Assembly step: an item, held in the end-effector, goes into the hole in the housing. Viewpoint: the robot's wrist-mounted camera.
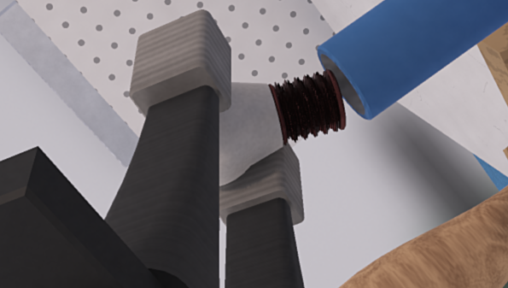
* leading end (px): [337, 99]
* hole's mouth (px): [342, 84]
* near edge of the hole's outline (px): [348, 80]
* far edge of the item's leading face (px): [332, 102]
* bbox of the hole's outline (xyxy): [320, 54, 365, 114]
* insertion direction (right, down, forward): [0.82, -0.58, 0.06]
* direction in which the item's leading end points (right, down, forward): [0.97, -0.24, 0.06]
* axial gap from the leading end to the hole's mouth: 2.1 mm
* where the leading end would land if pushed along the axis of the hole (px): [346, 92]
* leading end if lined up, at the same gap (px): [333, 91]
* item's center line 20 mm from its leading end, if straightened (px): [248, 162]
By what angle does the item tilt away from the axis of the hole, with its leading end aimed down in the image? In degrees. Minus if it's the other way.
21
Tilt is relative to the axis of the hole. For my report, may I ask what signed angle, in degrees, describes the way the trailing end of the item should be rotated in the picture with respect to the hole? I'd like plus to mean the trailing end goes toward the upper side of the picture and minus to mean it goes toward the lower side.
-21°
